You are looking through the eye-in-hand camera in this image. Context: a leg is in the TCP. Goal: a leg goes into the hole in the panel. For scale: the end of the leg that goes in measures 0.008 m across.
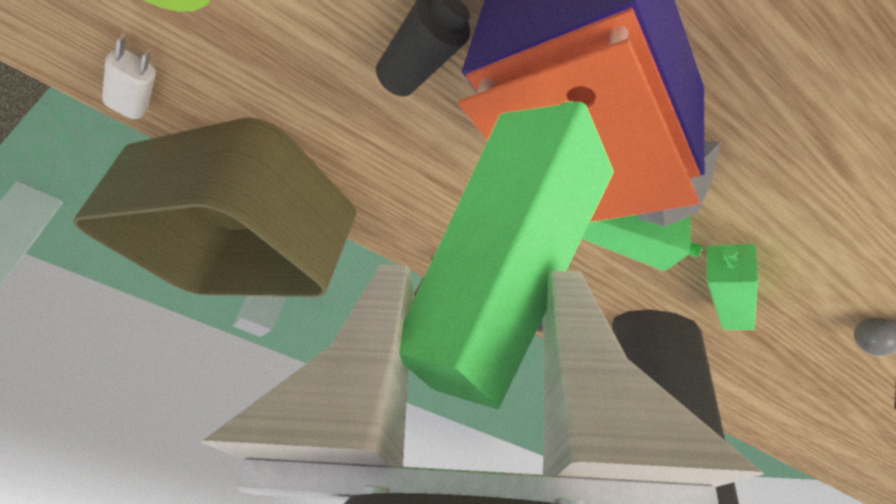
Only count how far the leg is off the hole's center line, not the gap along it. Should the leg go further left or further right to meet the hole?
right

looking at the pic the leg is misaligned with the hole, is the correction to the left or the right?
to the right

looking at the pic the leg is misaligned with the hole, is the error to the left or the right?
to the left

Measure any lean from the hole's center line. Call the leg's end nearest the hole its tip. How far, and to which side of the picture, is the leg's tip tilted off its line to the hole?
12° to the right

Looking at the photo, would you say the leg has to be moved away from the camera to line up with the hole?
Yes

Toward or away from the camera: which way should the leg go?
Away from the camera

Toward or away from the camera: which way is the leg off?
Toward the camera
